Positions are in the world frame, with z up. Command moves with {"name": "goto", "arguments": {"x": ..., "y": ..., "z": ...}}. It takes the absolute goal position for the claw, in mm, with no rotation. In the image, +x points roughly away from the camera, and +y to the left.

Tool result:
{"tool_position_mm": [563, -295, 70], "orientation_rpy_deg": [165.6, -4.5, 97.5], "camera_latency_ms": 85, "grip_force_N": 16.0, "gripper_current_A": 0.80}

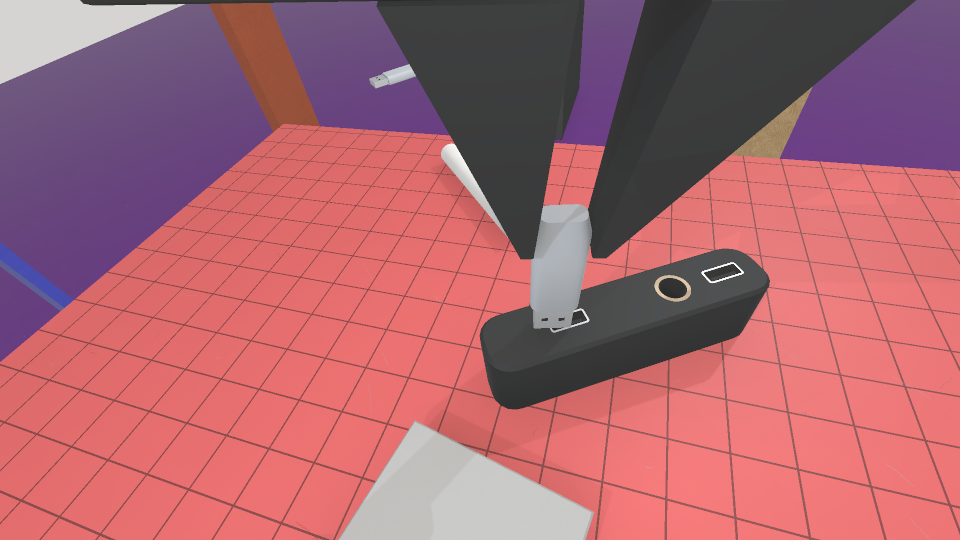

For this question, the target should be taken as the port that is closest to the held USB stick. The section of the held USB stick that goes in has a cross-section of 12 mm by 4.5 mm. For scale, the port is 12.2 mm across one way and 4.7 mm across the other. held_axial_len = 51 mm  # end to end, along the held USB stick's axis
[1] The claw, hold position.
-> {"name": "goto", "arguments": {"x": 563, "y": -295, "z": 70}}
